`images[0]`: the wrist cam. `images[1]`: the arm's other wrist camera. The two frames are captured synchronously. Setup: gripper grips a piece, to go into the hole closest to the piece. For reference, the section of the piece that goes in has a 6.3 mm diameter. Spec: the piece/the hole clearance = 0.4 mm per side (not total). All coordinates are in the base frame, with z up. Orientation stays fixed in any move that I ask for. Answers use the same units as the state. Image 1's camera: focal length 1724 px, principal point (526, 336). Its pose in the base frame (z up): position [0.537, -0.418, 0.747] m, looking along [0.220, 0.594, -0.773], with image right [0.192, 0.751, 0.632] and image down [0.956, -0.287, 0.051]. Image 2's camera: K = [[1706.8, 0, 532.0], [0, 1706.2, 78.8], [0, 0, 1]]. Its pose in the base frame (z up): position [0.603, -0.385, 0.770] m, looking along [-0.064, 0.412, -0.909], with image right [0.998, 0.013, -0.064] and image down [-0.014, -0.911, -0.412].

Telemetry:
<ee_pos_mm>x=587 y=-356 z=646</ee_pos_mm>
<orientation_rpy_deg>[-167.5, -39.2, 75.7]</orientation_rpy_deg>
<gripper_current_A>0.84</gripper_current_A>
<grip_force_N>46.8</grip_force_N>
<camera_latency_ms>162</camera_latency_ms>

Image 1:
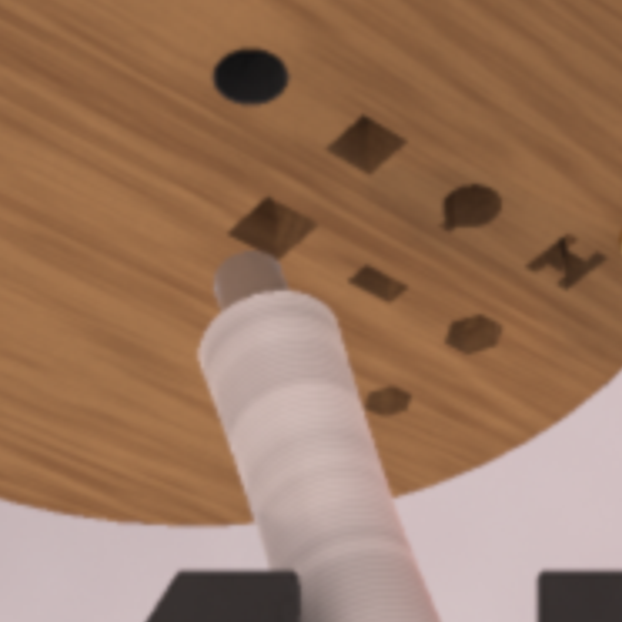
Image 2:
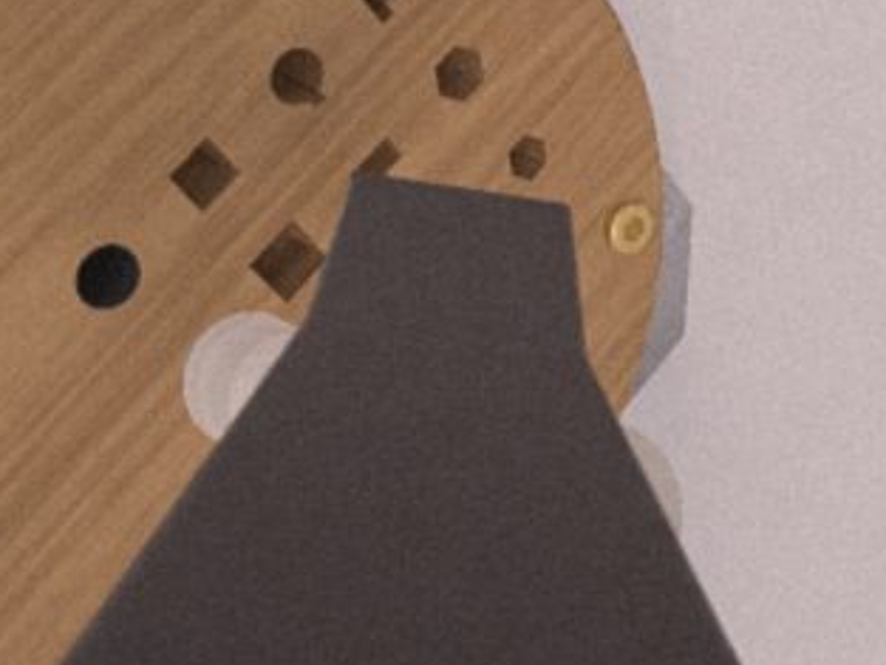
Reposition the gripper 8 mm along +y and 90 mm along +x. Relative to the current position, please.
x=90 y=8 z=0

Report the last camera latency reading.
162 ms

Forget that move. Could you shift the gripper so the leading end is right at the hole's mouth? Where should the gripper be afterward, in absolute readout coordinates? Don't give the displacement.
x=571 y=-343 z=631
